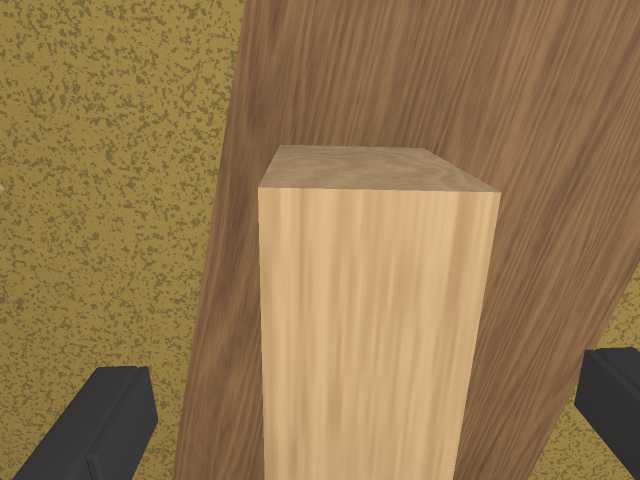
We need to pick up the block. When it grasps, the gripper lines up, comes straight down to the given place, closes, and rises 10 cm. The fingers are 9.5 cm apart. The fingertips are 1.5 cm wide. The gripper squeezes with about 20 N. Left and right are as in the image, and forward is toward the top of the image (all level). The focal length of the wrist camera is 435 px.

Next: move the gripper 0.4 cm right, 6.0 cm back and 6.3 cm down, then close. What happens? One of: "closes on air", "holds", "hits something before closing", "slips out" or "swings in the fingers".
holds

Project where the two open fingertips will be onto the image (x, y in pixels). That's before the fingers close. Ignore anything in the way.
(235, 409) and (468, 401)
